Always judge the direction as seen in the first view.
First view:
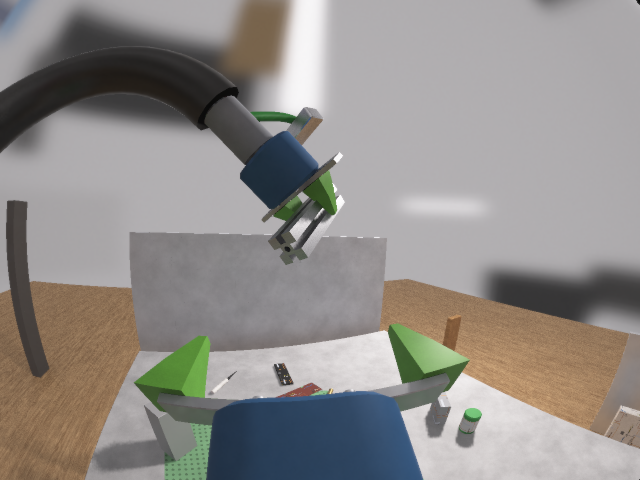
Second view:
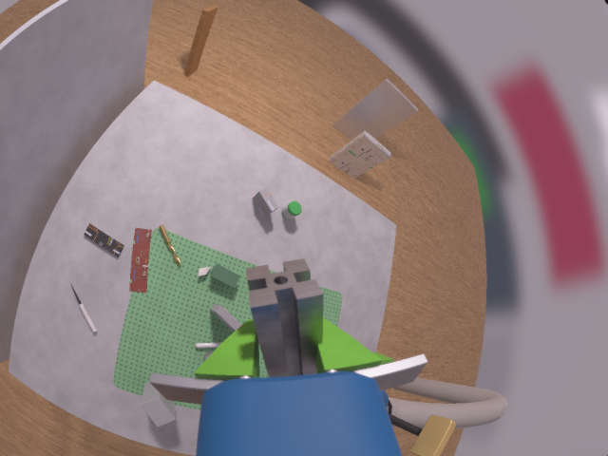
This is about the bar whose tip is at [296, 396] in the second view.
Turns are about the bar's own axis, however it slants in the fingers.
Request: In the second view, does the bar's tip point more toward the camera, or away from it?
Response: away
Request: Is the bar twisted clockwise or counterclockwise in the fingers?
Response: clockwise
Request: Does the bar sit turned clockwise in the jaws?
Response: yes
